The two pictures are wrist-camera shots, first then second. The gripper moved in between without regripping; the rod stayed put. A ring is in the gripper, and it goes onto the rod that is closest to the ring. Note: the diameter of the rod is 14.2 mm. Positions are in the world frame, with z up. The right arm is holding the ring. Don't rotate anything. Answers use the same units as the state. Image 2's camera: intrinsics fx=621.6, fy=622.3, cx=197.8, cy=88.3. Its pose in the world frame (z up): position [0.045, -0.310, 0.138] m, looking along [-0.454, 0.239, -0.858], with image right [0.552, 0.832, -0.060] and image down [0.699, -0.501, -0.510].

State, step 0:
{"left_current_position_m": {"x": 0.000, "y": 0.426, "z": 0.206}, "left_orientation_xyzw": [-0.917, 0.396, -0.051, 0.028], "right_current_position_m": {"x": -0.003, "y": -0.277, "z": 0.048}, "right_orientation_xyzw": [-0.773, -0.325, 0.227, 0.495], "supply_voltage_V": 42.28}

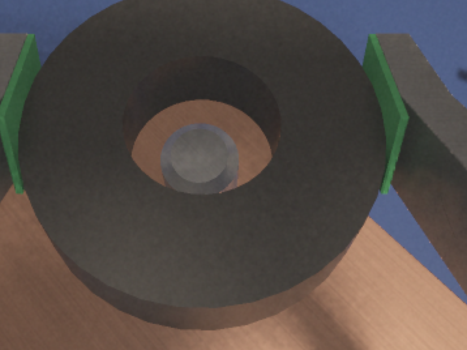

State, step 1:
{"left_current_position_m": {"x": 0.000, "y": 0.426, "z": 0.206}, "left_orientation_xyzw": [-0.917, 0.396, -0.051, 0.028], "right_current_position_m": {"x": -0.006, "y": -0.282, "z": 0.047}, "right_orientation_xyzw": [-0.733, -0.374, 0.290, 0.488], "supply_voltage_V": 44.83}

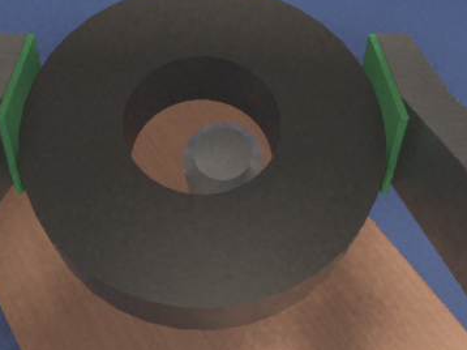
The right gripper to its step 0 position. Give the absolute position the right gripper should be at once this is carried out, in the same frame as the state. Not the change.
{"x": -0.003, "y": -0.277, "z": 0.048}

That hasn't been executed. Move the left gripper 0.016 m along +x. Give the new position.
{"x": 0.016, "y": 0.426, "z": 0.206}
